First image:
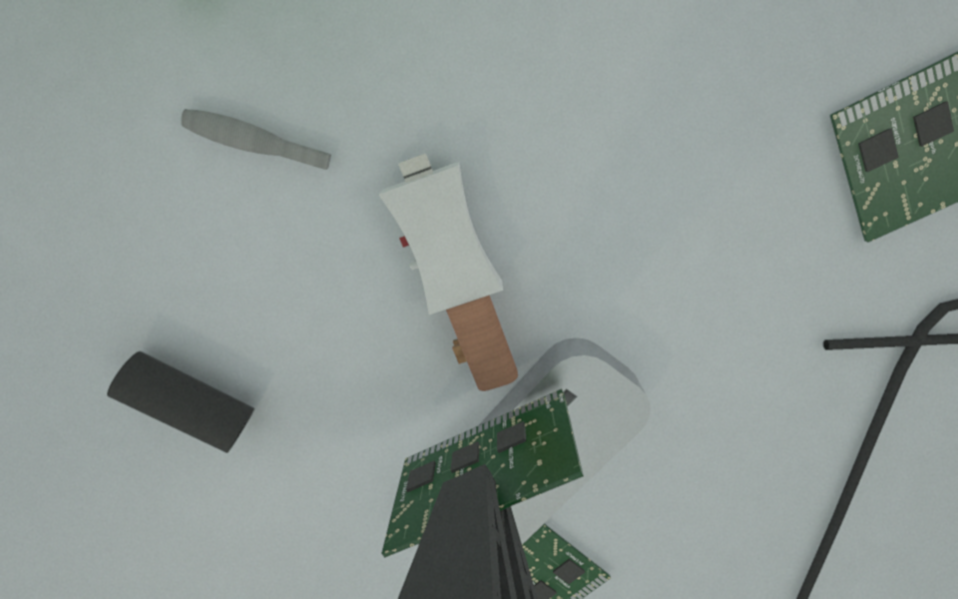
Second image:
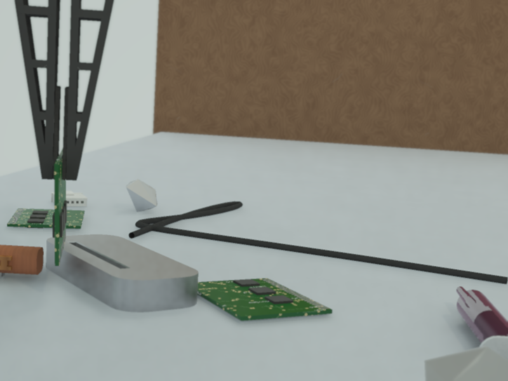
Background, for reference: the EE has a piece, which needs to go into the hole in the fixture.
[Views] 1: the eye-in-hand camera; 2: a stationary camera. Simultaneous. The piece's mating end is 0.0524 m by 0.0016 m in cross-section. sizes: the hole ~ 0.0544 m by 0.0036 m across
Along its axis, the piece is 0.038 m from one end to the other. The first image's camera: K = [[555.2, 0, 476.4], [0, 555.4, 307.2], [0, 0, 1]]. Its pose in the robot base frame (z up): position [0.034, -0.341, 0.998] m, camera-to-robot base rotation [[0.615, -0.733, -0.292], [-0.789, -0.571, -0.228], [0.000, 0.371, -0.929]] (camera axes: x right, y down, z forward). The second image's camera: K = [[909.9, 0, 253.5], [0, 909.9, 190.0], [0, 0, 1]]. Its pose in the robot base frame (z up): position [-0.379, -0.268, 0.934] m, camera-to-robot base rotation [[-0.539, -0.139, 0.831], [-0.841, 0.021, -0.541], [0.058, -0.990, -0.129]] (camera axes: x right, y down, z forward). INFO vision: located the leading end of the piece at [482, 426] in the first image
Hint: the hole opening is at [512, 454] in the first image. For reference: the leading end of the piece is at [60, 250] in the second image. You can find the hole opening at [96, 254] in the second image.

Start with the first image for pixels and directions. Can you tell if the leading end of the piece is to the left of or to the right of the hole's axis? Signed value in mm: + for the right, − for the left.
-9
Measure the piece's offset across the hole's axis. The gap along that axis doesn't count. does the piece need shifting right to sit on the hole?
yes
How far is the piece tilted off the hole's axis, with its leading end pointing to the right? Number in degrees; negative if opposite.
2
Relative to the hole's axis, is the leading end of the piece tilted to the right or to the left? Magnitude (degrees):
2° right
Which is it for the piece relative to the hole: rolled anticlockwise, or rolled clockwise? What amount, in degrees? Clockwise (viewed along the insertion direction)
24° clockwise
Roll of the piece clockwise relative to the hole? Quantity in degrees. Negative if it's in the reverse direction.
24
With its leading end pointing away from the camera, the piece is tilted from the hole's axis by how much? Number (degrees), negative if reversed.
1
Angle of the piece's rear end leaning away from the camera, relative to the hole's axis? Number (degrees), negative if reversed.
-1
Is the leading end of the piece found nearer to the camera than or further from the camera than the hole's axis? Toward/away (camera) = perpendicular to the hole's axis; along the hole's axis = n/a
Nearer
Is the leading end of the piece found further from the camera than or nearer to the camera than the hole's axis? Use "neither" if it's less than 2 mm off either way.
Nearer
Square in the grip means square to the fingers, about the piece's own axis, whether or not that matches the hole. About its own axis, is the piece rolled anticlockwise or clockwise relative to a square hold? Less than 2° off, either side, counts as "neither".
neither
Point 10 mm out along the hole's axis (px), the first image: [514, 475]
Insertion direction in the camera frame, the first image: [0.00, -0.37, 0.93]
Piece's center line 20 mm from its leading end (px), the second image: [60, 201]
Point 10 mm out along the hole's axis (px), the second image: [97, 229]
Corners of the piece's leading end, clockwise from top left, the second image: [62, 237], [66, 237], [59, 265], [54, 265]
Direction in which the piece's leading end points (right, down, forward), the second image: [-0.03, 0.99, 0.15]
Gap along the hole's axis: 2 mm
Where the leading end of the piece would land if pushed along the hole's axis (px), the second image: [60, 254]
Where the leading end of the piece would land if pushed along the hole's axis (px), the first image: [482, 423]
